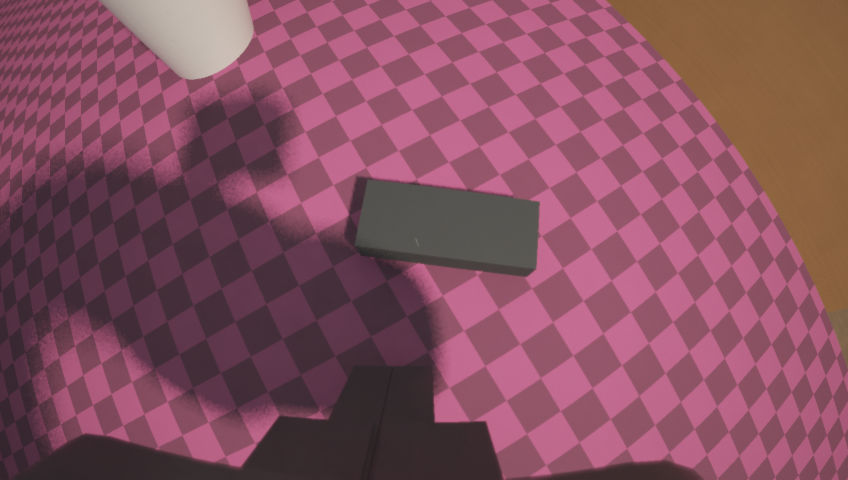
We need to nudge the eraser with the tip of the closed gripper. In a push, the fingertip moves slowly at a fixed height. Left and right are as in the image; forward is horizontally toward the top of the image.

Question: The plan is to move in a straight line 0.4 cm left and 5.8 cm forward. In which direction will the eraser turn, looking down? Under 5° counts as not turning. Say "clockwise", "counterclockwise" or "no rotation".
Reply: clockwise

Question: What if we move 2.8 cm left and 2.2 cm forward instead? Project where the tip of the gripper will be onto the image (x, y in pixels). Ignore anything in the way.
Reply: (308, 325)
